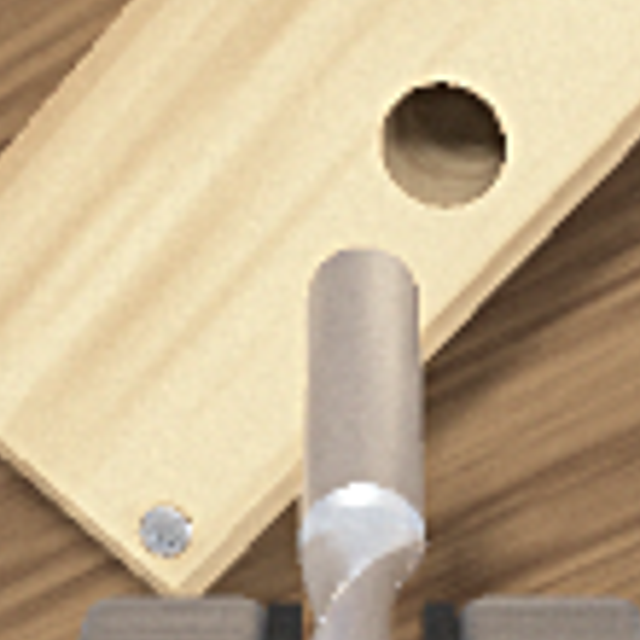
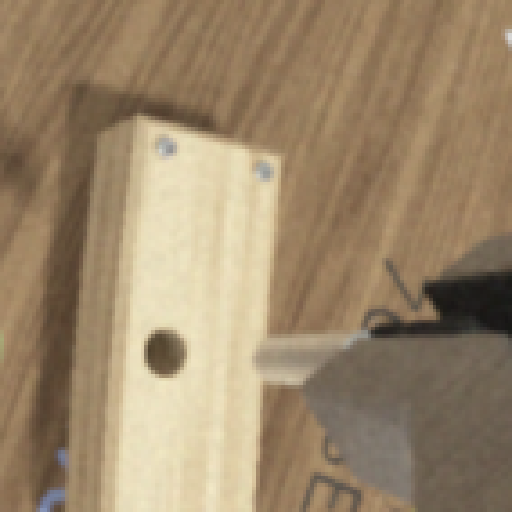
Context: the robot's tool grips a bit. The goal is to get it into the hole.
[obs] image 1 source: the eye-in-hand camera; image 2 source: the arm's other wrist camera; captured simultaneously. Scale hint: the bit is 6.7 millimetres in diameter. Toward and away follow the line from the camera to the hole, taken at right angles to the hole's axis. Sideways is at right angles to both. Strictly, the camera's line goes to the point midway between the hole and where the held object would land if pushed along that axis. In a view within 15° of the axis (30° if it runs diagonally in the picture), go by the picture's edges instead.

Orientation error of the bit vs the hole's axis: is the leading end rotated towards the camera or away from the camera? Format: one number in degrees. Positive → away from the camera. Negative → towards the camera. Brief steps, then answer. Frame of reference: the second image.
Leading end at (273, 359)
10 mm back along its center line: (300, 359)
If it were straight, that would be at (315, 361)
The difference has a component of 13.5 px towards the camera
At about 5.89 px/mm, that's 13.5 / 5.89 = 2.3 mm
Its rear end leans asin(2.3 / 10) = 13° that way, so its leading end points away from the camera
Final answer: +13
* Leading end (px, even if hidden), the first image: (362, 292)
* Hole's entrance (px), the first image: (442, 145)
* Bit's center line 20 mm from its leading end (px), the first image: (362, 456)
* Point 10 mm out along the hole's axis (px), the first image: (419, 186)
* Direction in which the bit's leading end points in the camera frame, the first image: [0.00, -0.58, 0.82]
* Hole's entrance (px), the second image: (165, 352)
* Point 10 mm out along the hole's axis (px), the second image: (193, 353)
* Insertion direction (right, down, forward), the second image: [-0.68, -0.02, 0.74]
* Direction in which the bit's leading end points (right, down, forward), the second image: [-0.49, 0.00, 0.87]
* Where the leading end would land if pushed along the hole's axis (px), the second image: (164, 355)
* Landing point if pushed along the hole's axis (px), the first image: (449, 141)
